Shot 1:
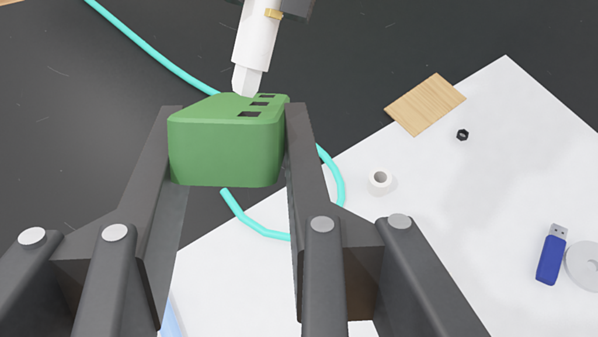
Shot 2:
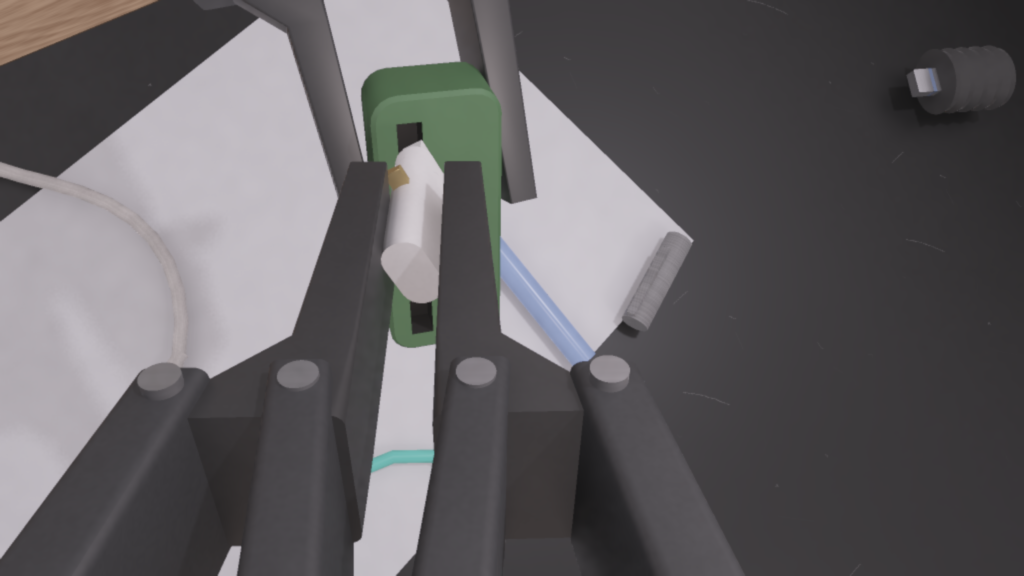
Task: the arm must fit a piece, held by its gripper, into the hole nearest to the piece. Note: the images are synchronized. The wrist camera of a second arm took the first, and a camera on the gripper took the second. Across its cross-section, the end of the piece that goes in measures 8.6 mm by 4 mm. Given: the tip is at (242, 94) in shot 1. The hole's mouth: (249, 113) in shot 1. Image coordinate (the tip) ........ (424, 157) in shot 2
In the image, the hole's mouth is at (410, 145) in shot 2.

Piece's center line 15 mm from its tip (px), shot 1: (256, 33)
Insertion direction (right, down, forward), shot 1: [-0.02, 0.97, 0.25]
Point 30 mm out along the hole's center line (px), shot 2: (441, 221)
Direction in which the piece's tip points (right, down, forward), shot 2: [-0.04, -0.60, 0.80]
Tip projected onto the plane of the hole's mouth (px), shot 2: (419, 146)
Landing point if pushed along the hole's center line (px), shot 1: (242, 113)
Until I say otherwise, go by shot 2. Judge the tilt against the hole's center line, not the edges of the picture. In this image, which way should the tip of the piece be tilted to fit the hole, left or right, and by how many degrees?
Left, 13 degrees
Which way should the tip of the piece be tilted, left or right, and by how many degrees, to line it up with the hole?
Left, 13 degrees
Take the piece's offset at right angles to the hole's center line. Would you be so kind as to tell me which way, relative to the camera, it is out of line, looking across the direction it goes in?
Away from the camera
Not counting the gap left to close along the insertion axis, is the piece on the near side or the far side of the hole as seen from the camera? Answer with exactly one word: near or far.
far
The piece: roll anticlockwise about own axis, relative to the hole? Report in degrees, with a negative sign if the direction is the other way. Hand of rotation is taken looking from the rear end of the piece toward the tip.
+27
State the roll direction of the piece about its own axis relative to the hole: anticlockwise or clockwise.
Anticlockwise
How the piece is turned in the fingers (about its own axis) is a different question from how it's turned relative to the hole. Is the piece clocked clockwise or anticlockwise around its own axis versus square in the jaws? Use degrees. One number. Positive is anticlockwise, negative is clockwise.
+27
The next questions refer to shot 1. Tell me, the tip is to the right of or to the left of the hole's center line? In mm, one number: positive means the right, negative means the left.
-1.7
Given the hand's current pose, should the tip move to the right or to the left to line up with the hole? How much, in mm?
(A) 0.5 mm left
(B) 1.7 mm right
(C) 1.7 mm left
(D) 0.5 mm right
B
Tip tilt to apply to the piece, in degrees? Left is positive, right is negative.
-13°
